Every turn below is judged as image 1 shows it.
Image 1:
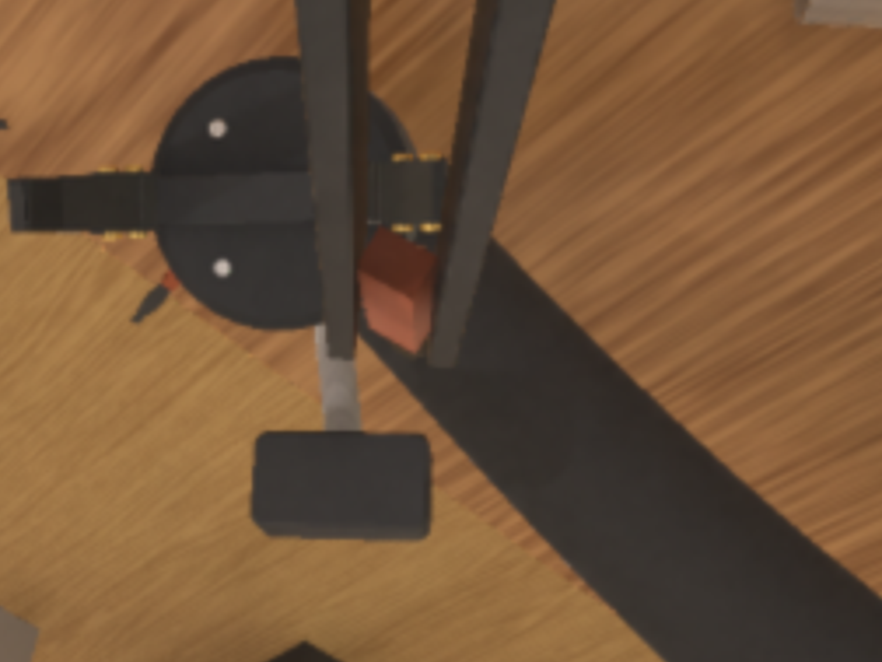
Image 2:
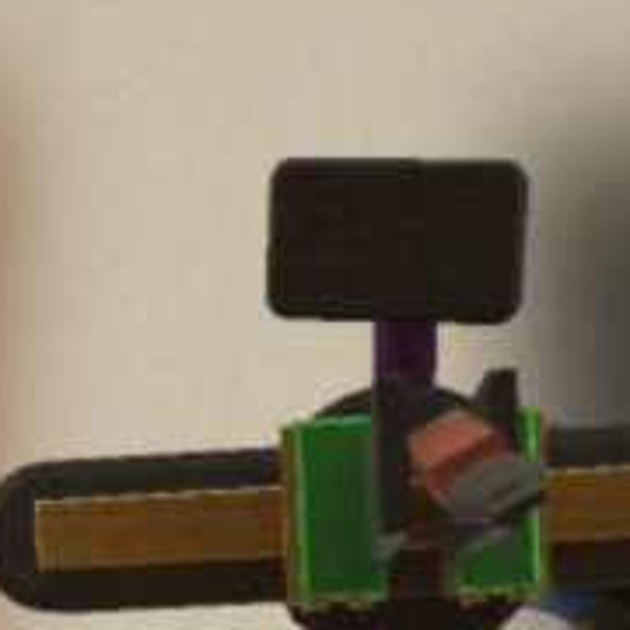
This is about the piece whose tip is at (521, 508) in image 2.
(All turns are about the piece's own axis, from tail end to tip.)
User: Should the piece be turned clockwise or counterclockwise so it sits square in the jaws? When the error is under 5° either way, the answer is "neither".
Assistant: Counterclockwise
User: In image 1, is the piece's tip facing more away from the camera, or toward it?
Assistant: Away
